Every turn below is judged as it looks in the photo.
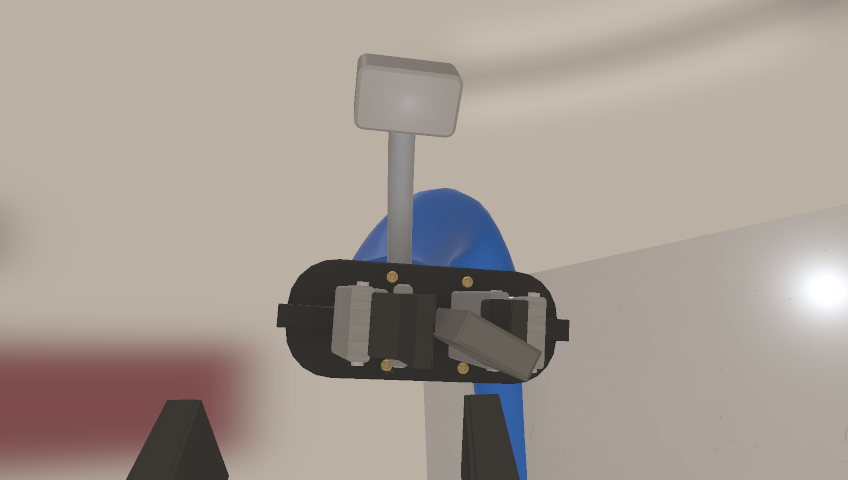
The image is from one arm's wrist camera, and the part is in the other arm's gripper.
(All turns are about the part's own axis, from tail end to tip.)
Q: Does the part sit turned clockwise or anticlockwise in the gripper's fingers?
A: Clockwise
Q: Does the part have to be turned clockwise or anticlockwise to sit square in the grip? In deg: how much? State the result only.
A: 25° anticlockwise
